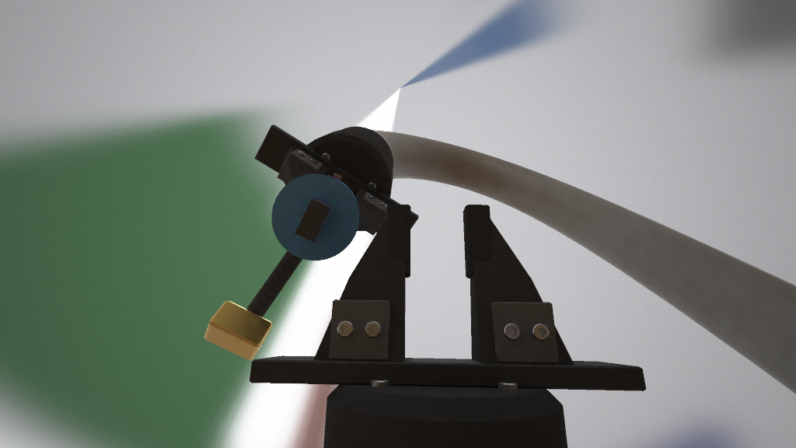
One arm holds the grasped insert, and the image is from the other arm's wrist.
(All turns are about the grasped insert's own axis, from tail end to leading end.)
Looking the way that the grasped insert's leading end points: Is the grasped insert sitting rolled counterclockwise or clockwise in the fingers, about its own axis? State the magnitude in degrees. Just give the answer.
5° clockwise
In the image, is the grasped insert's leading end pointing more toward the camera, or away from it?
Toward
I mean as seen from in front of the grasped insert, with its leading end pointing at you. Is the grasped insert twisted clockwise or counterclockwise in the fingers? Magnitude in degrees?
5° counterclockwise
